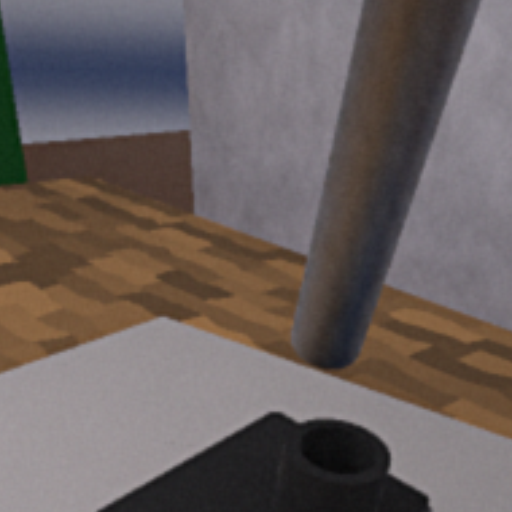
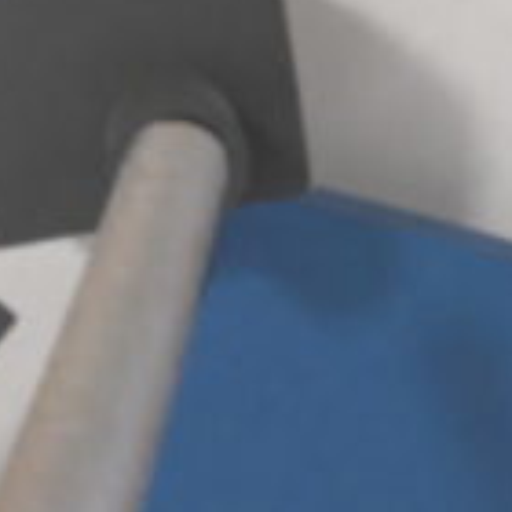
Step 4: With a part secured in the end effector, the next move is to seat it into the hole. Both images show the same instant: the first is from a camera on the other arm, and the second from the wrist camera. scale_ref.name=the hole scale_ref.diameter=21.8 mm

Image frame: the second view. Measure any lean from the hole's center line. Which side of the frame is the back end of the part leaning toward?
Left
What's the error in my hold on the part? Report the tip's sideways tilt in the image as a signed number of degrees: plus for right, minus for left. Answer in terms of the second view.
17°
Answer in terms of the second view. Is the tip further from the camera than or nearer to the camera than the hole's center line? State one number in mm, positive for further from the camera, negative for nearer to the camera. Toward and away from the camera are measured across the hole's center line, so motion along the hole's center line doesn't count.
-9.8
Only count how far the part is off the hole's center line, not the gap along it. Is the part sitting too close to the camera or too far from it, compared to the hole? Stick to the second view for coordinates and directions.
Too close
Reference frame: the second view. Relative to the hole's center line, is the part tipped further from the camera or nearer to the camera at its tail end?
further
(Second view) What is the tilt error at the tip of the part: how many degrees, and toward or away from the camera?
13° toward the camera
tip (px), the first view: [326, 341]
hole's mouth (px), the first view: [338, 449]
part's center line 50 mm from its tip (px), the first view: [372, 177]
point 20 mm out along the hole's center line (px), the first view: [352, 386]
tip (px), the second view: [177, 164]
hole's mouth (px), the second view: [179, 165]
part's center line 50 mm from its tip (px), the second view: [115, 359]
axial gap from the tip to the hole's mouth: 28.9 mm
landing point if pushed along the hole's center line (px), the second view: [167, 121]
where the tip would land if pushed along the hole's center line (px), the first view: [308, 434]
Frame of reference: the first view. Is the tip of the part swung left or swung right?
It's swung left.
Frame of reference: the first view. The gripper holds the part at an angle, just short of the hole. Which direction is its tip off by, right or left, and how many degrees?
Left, 4 degrees
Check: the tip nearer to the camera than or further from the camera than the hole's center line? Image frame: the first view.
further
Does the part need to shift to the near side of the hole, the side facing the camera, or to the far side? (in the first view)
near
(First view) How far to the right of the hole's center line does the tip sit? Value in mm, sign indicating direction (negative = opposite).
-8.9
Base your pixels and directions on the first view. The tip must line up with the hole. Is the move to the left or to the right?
right
